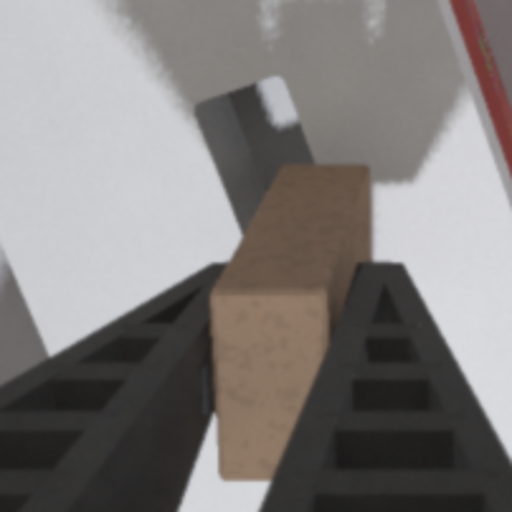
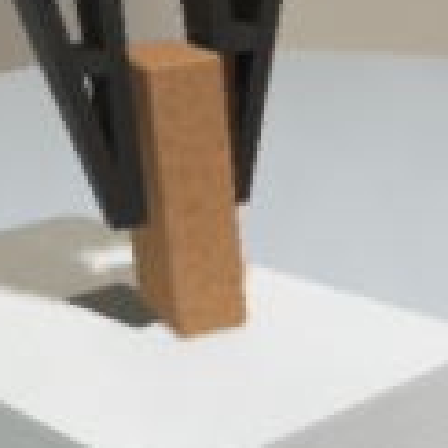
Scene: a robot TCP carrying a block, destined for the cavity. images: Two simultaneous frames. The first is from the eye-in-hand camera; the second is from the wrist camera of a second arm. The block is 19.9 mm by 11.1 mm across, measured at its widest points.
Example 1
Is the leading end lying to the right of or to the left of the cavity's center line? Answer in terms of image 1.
Right
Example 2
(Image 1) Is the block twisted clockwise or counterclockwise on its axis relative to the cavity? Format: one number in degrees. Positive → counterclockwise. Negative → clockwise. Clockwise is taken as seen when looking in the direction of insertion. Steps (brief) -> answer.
Across its leading end, its midline runs from [287, 239] to [367, 239]
Matched to the cavity, that would run from [289, 252] to [365, 227]
So it's rolled about 19° clockwise
Answer: -19
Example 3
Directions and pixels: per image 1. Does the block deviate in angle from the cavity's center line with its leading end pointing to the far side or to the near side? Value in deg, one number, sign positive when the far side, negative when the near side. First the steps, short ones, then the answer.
Leading end at [327, 239]
30 mm back along its center line: [288, 343]
If it were straight, that would be at [304, 338]
The difference has a component of 9.2 px to the far side
At about 9.23 px/mm, that's 9.2 / 9.23 = 1.0 mm
Its rear end leans asin(1.0 / 30) = 2° that way, so its leading end points to the near side
Answer: -2
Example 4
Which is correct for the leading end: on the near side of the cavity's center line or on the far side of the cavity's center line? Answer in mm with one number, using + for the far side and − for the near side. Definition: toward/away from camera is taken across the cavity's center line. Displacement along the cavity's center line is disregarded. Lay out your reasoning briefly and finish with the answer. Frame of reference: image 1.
Image 1: leading end at [327, 239], cavity at [265, 166]
Image 2: leading end at [191, 310], cavity at [127, 304]
Let g be the gap along the axis, d the offset away from image 1's camera, and s the offset to the right in image 1
s ≈ 10.0 mm
In image 1 it looks 5.5 mm out along the axis: 0.31 g + 0.95 d - 0.09 s = 5.5
In image 2 it looks -1.7 mm out along the axis: 0.94 g - 0.33 d - 0.01 s = -1.7
Solving: g = 0.6 mm, d = 6.5 mm
Answer: 6.5
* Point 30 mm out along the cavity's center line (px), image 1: [229, 251]
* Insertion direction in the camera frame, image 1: [-0.06, -0.18, 0.98]
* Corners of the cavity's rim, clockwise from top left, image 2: [61, 300], [119, 282], [197, 309], [137, 329]
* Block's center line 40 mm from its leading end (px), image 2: [160, 51]
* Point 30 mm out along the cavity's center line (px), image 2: [111, 118]
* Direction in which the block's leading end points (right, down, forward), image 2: [0.08, 0.92, 0.39]
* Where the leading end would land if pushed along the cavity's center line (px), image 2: [192, 314]
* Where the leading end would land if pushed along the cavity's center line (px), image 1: [328, 238]
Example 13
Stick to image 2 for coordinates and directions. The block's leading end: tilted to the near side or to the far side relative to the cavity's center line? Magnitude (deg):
Far side, 2°
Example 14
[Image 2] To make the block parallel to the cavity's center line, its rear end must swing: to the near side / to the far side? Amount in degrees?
Far side, 2°
